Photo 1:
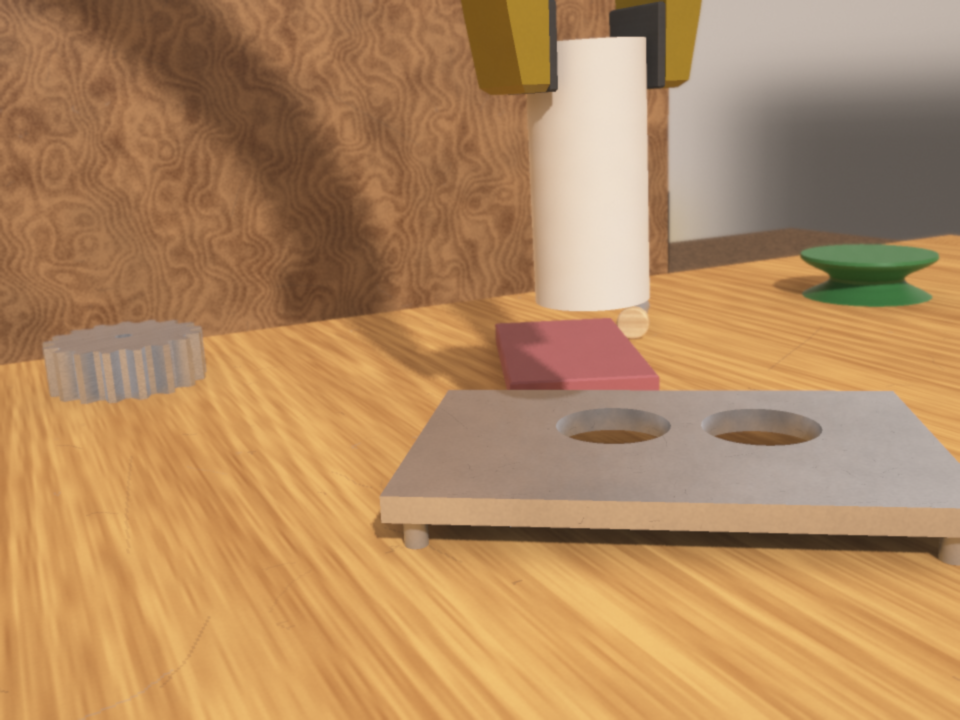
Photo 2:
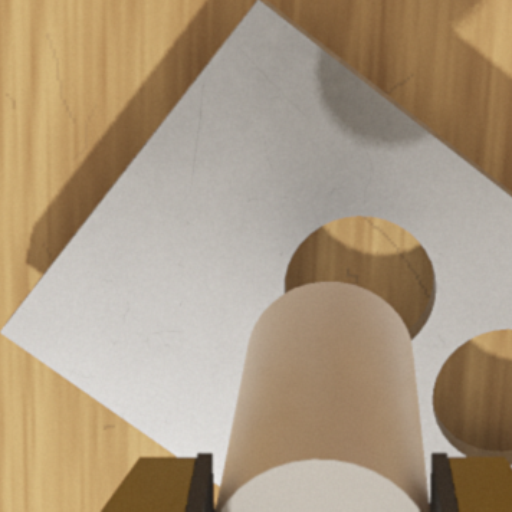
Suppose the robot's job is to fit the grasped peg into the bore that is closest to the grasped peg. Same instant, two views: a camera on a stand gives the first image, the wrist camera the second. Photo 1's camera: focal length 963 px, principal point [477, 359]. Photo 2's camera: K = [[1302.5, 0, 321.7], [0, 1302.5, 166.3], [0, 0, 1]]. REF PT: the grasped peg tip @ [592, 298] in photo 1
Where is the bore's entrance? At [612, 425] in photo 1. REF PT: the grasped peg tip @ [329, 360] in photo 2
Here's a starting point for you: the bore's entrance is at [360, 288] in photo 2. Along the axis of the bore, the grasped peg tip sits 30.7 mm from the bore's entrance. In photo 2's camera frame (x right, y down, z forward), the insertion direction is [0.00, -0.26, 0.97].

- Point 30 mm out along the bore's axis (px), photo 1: [611, 298]
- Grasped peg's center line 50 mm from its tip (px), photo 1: [585, 64]
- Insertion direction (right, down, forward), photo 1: [0.04, 0.97, 0.25]
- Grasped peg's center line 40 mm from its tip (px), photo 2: [323, 496]
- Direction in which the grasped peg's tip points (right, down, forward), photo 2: [0.02, -0.27, 0.96]
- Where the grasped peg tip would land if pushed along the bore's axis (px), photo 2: [328, 288]
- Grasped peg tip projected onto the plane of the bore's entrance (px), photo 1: [593, 429]
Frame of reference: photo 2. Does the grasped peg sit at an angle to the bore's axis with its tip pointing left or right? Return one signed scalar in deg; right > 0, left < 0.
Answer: 1
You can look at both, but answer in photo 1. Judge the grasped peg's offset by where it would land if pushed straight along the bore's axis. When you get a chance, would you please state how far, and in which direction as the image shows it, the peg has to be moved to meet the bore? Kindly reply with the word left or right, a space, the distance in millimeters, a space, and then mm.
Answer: right 4.4 mm
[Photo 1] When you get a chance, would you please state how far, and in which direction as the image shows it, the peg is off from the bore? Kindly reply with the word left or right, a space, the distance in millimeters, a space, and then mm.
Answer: left 4.4 mm
